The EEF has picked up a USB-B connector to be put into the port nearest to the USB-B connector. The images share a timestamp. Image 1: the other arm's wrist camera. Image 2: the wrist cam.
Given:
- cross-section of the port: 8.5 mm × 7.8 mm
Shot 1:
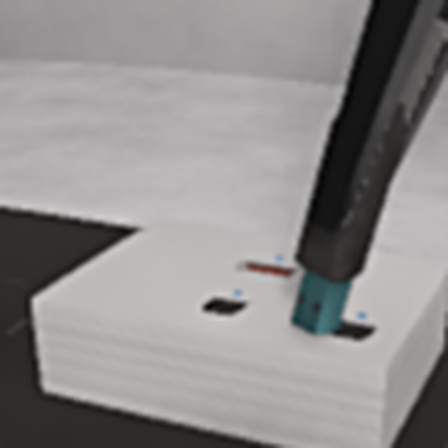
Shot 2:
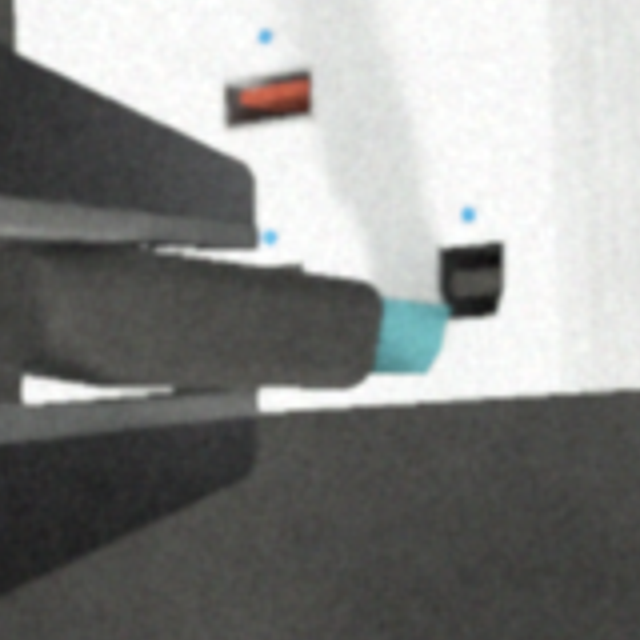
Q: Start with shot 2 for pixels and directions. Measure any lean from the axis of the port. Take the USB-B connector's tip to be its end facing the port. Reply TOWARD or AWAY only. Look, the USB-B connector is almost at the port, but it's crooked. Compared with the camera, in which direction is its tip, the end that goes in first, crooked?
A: AWAY

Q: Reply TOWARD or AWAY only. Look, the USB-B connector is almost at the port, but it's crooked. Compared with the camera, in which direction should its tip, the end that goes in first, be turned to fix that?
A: TOWARD

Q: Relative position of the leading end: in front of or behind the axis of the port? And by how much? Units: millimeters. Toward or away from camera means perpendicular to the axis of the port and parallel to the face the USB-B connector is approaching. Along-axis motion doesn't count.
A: 5.4 mm behind

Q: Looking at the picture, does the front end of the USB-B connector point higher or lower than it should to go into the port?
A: lower

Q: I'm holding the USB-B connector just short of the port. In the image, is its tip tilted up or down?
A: Down
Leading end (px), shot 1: (311, 325)
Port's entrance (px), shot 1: (351, 330)
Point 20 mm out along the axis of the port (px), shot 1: (357, 230)
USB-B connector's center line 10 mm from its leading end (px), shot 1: (325, 277)
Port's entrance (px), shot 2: (472, 281)
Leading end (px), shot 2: (408, 336)
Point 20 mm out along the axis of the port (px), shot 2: (294, 268)
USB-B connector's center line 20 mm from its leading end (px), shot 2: (261, 325)
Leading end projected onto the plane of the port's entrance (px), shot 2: (426, 337)
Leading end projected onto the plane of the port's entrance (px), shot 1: (311, 335)

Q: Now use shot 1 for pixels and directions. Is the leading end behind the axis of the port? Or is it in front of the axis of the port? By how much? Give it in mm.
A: 3.1 mm in front

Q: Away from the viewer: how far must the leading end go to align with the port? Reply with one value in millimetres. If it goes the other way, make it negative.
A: 3.1
